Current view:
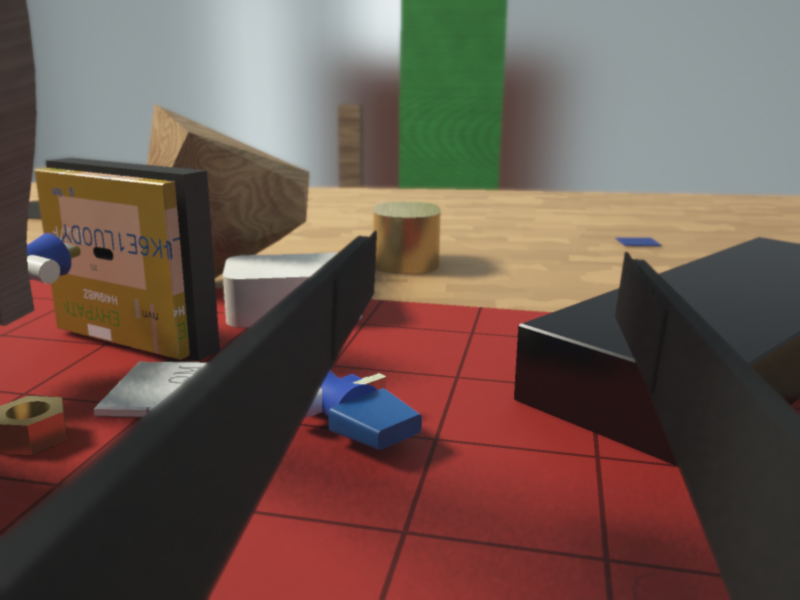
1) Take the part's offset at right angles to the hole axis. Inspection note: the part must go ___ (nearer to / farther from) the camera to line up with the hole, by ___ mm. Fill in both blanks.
Nearer to, 4 mm
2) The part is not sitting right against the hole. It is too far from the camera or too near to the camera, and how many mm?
Too far from the camera, by 4 mm.
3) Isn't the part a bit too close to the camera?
No
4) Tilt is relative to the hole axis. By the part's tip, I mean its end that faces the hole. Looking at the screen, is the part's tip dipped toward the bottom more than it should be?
No
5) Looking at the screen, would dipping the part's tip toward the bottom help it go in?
Yes
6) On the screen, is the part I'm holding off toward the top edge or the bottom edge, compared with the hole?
top
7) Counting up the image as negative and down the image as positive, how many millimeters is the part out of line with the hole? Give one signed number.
-4 mm
